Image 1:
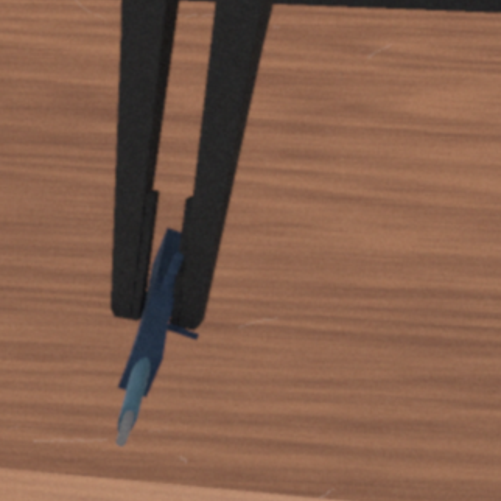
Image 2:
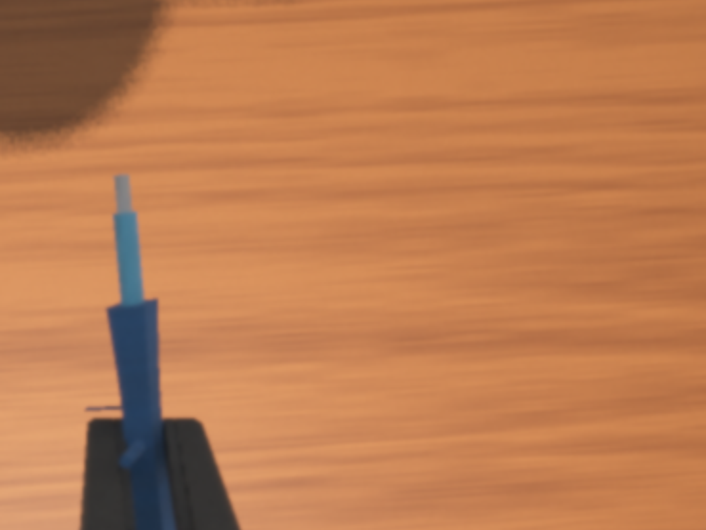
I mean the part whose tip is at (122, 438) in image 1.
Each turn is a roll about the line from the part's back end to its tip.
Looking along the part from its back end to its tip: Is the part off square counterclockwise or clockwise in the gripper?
Counterclockwise
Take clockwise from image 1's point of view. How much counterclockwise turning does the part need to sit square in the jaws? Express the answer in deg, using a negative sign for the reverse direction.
+17.7
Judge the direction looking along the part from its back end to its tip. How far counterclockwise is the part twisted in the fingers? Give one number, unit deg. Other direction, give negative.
+17.7
